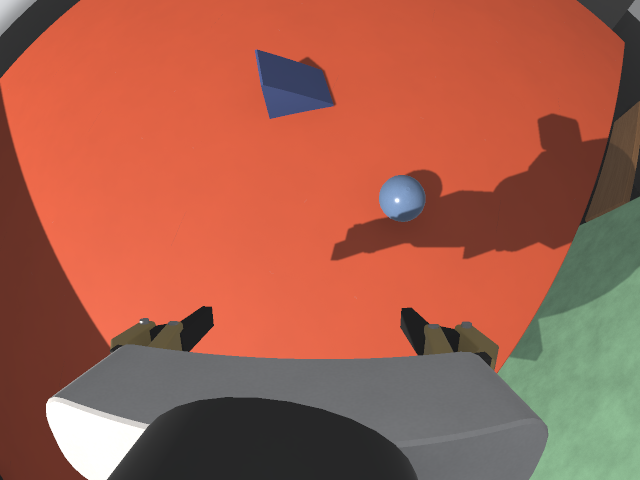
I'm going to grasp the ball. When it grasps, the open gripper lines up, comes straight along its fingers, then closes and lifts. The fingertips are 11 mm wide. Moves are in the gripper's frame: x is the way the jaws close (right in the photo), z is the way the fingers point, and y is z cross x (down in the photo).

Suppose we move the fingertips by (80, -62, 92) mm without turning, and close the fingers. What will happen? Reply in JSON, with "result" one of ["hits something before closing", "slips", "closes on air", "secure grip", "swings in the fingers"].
{"result": "secure grip"}
